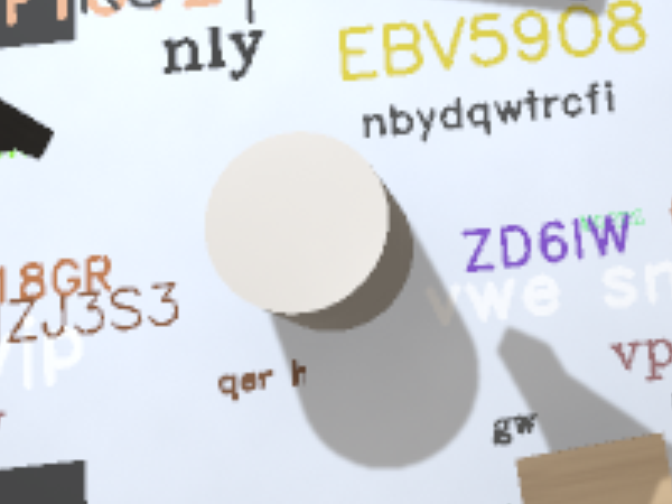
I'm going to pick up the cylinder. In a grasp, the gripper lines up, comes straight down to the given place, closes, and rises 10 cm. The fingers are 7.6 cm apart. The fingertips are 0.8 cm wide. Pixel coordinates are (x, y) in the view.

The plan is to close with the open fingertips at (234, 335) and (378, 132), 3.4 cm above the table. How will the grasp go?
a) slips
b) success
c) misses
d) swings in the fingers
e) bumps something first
b
